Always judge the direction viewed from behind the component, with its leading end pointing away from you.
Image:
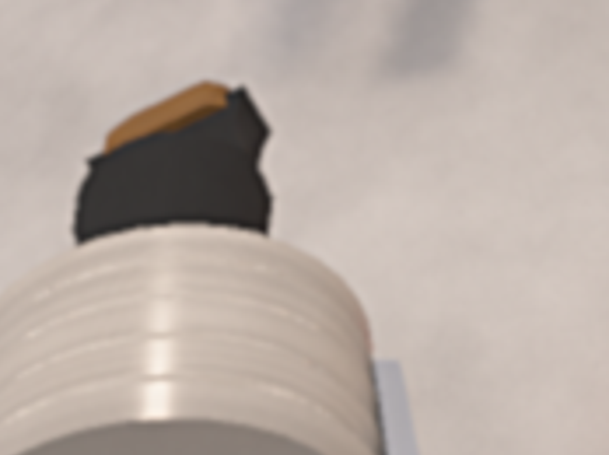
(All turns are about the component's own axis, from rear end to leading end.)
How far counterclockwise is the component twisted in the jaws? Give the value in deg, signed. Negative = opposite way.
29
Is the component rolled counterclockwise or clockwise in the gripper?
Counterclockwise
